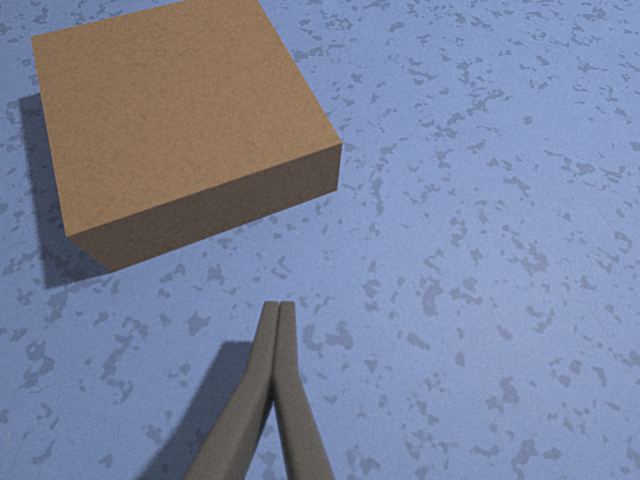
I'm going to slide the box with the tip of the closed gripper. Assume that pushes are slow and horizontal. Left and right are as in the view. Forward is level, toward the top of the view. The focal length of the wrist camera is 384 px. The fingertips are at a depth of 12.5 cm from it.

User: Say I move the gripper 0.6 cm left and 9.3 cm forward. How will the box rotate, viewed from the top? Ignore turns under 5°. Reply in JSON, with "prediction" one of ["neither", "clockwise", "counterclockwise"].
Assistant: {"prediction": "counterclockwise"}

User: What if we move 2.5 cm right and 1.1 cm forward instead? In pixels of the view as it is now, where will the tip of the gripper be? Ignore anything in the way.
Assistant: [356, 288]

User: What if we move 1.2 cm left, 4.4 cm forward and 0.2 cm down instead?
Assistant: [254, 205]

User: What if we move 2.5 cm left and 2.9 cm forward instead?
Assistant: [214, 239]
